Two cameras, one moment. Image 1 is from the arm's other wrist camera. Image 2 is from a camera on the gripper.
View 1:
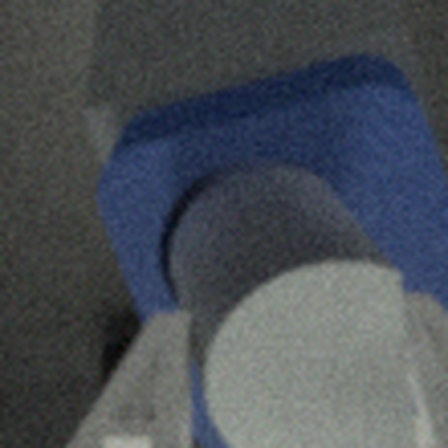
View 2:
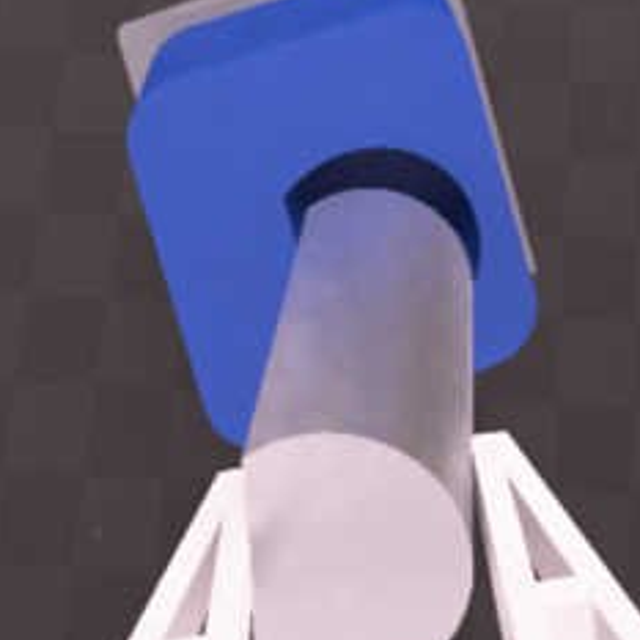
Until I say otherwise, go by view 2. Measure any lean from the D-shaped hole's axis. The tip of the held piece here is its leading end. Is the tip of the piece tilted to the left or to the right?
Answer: The tip is tilted to the right.

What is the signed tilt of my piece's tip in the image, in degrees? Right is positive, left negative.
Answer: 10°

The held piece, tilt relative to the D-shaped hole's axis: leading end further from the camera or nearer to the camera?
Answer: Nearer

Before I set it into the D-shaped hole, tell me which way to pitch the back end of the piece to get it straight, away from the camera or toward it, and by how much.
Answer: Toward the camera by 2°

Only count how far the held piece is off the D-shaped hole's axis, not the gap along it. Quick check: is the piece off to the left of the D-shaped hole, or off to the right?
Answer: It's off to the left.

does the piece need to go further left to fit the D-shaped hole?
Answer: no

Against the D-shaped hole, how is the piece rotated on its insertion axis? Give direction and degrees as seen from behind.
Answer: Clockwise 13°

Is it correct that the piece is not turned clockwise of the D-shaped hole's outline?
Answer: No

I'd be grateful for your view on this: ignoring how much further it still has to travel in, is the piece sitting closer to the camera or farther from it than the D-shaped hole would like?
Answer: farther

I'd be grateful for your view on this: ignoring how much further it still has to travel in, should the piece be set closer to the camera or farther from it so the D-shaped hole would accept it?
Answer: closer
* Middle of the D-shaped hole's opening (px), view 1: [268, 256]
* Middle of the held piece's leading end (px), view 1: [271, 259]
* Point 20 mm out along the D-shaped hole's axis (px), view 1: [268, 306]
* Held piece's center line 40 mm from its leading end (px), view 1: [323, 354]
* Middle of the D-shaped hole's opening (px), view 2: [372, 256]
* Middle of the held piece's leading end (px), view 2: [370, 285]
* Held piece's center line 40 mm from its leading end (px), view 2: [338, 506]
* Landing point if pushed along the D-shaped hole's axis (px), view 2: [368, 266]
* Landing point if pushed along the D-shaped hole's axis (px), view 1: [271, 247]

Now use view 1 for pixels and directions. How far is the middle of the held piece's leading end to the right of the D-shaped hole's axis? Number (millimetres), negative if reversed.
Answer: 0.6
